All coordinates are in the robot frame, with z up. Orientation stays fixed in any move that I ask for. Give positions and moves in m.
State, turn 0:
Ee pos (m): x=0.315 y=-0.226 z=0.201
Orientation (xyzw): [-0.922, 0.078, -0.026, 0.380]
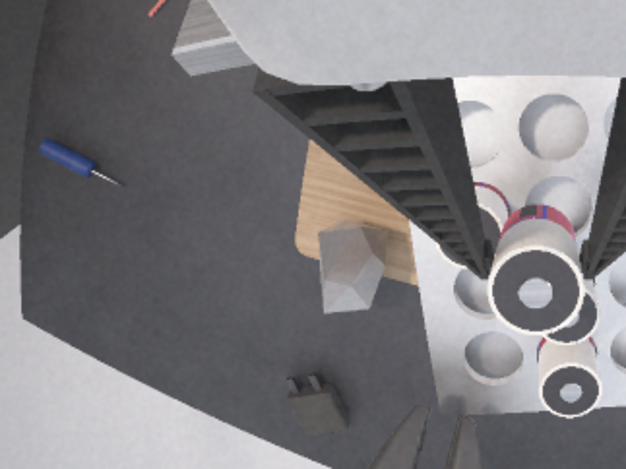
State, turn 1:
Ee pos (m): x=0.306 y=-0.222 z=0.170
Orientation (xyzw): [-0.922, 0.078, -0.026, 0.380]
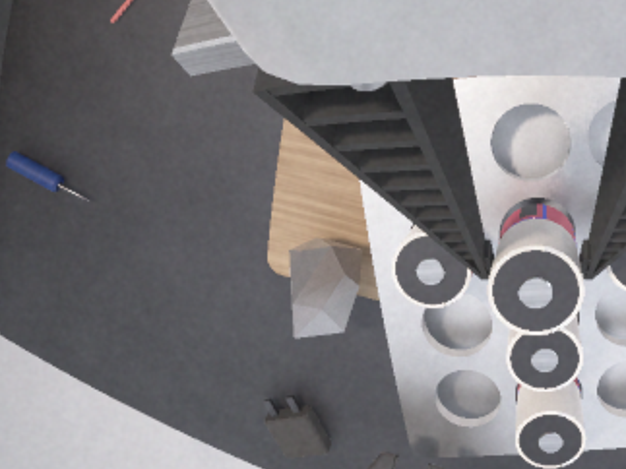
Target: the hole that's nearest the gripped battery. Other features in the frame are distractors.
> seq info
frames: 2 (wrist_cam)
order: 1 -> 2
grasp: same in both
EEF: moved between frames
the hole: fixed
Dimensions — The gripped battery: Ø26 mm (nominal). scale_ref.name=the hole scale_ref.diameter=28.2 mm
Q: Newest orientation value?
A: [-0.922, 0.078, -0.026, 0.380]
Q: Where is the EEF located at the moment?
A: x=0.306 y=-0.222 z=0.170
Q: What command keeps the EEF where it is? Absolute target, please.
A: x=0.306 y=-0.222 z=0.170
